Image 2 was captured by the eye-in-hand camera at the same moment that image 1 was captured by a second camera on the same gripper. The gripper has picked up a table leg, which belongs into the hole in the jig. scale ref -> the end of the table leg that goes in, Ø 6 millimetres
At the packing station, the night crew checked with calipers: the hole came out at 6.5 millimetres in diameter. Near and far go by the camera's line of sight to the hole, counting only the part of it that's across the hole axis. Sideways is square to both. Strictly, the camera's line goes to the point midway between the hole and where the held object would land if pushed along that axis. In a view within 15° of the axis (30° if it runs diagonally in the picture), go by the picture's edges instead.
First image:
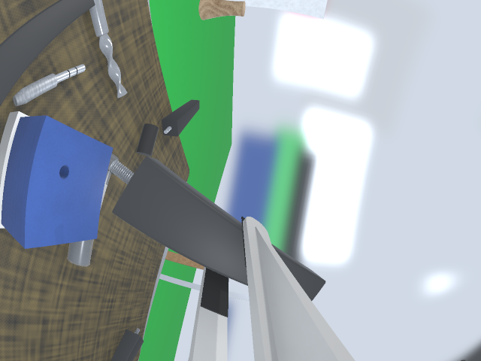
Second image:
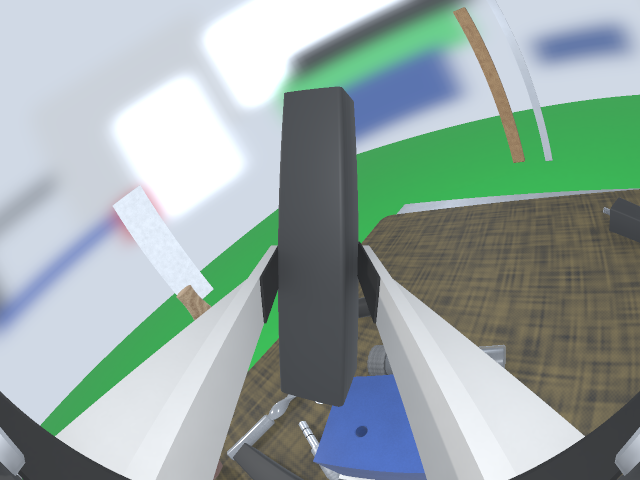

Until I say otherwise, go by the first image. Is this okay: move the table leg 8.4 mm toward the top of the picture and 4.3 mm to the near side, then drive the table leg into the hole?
Not yet. That move goes the wrong way. Swing the table leg's tail end 23° toward the top of the picture and 20° to the near side, pivoting on its tip. Move the table leg 8.4 mm toward the bottom of the picture and 4.3 mm to the near side. Then slide it straight in.
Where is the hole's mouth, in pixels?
(64, 172)
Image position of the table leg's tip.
(113, 165)
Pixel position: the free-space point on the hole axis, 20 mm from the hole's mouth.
(88, 179)
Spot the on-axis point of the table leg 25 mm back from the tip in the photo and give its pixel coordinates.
(157, 198)
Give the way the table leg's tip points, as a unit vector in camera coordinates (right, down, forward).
[-0.79, -0.57, -0.21]
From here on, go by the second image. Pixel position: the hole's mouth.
(361, 431)
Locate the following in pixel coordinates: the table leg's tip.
(320, 399)
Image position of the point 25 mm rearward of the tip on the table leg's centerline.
(320, 358)
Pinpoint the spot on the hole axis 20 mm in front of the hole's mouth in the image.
(343, 416)
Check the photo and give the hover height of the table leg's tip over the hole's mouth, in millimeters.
29.5 mm
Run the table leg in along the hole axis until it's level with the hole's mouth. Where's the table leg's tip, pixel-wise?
(348, 423)
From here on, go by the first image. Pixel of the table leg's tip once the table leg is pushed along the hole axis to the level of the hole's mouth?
(74, 157)
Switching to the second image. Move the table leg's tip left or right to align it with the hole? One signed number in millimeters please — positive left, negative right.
-1.0
